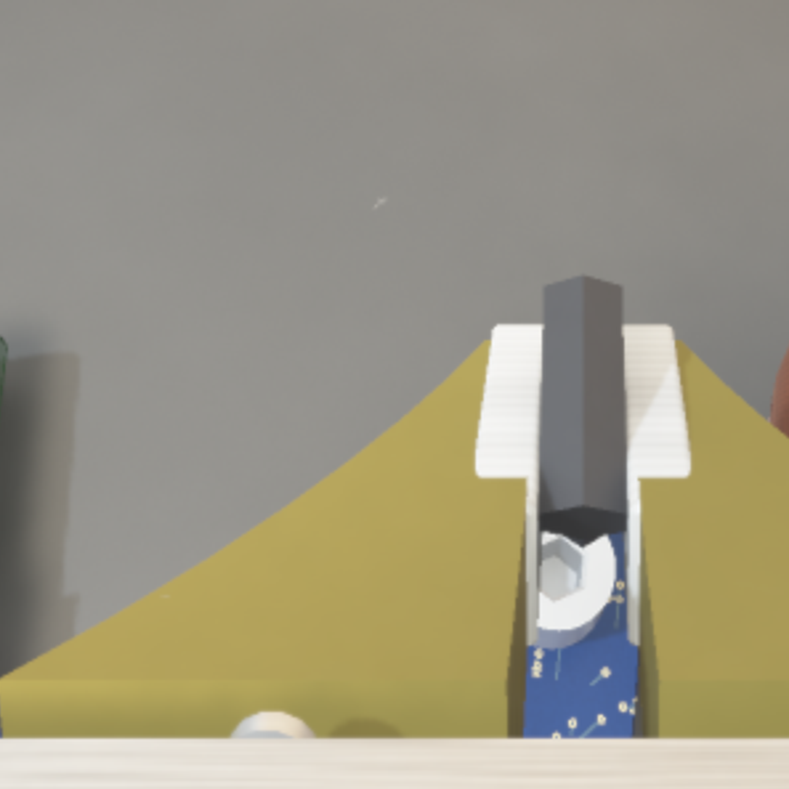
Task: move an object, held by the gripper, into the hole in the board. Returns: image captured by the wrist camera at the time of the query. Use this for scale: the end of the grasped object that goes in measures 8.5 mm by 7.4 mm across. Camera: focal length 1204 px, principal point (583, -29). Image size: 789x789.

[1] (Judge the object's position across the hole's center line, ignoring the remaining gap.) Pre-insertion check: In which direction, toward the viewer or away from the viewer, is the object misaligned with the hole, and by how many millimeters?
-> Toward the viewer, 6.3 mm

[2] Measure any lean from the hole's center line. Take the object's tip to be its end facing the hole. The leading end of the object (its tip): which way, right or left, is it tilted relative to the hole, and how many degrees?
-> Right, 6.4°

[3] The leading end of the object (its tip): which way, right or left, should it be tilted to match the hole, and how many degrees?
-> Left, 6.4°

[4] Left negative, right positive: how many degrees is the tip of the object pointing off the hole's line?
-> 6.4°

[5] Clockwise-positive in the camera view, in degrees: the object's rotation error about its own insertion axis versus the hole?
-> -6.7°

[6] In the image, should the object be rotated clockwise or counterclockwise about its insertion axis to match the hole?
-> clockwise
